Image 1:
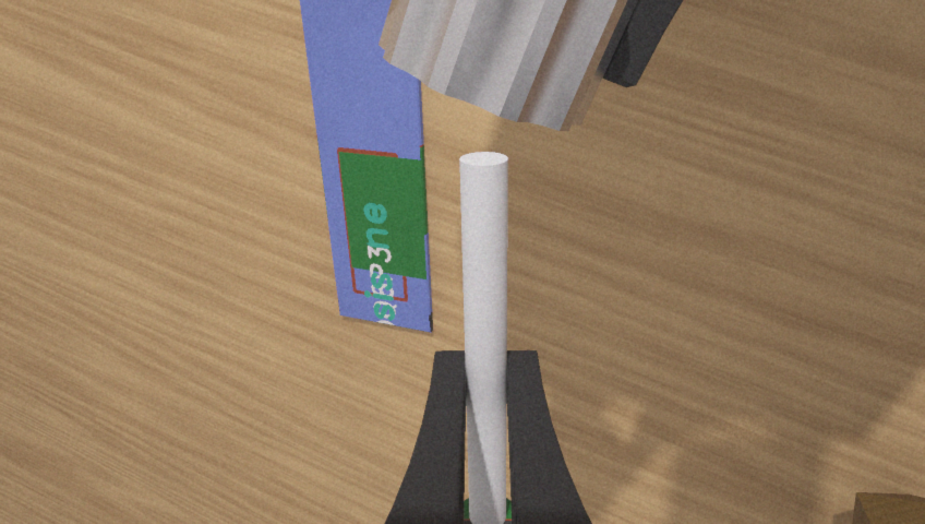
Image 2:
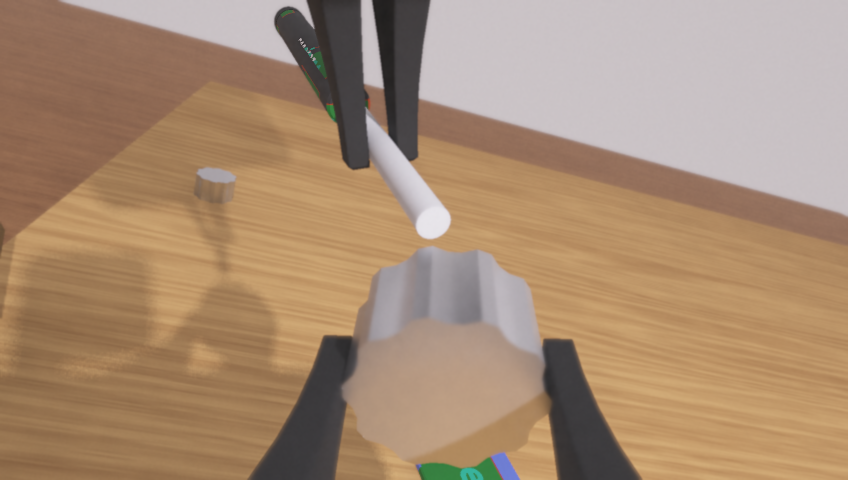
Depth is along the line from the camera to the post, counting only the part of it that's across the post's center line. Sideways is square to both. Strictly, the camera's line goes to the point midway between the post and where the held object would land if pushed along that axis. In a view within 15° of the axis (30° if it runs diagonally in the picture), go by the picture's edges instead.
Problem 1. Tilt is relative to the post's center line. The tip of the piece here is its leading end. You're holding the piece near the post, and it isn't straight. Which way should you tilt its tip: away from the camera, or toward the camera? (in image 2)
toward
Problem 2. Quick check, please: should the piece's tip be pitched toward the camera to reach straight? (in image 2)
Yes
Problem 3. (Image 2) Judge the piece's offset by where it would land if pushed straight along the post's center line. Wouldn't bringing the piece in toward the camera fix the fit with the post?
Yes
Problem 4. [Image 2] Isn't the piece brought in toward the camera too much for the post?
No
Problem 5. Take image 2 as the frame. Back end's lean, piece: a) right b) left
b
